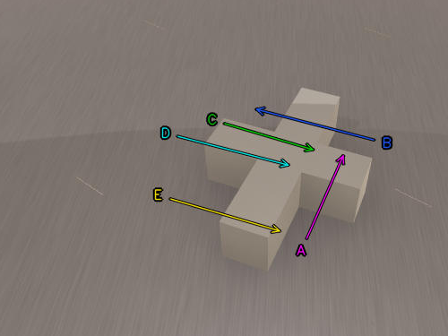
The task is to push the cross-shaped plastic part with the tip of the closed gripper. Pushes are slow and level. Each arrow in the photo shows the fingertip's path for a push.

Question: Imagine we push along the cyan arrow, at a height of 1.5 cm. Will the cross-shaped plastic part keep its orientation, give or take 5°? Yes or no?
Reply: Yes
